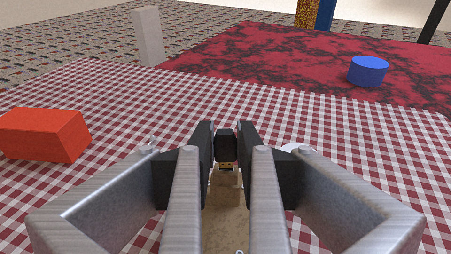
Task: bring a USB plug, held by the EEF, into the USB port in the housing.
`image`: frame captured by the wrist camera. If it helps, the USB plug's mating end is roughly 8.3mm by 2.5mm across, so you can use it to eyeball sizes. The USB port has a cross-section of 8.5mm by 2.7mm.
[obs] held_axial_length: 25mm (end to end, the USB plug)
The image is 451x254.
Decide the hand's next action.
Turn the USB plug 7 degrees clockwise, as seen from its upper end. Then guide it straight in.
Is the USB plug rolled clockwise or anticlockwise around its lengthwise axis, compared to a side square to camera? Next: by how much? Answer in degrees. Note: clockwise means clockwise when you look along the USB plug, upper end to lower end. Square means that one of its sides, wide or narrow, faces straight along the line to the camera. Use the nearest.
1 degree clockwise
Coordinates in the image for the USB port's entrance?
[226, 168]
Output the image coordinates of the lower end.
[226, 166]
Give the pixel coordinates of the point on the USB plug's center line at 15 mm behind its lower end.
[225, 146]
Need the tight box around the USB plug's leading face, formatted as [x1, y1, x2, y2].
[218, 165, 233, 168]
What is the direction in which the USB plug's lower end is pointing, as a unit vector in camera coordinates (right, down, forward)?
[0.03, 0.80, 0.60]
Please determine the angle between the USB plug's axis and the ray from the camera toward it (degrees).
43
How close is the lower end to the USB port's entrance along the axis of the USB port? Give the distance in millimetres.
1.8 mm
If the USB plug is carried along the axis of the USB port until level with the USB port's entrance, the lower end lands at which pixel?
[226, 169]
